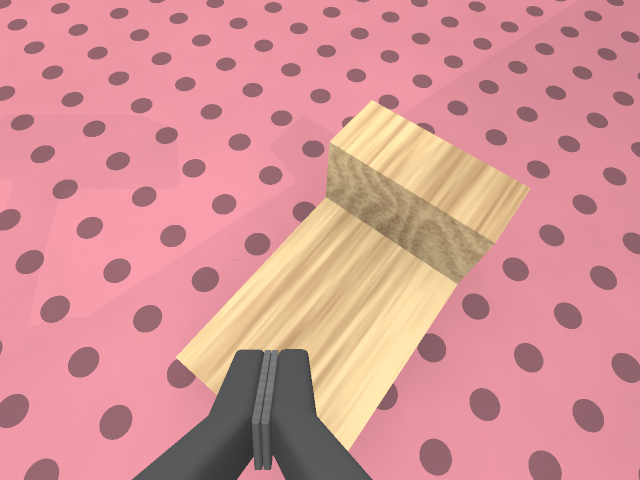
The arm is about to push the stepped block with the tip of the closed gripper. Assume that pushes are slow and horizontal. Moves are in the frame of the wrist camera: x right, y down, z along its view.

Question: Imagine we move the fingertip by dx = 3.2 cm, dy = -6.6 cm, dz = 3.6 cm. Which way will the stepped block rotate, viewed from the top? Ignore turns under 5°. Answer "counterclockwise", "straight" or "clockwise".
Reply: clockwise

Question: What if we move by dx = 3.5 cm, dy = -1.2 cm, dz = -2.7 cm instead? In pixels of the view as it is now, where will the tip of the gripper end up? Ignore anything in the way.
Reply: (431, 355)

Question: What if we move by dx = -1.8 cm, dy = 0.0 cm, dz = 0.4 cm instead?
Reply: (207, 366)

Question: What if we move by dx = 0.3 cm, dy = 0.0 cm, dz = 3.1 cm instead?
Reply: (292, 340)

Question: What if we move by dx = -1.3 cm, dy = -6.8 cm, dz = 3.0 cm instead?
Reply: (244, 143)

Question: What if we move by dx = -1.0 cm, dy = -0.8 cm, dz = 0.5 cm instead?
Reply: (238, 336)
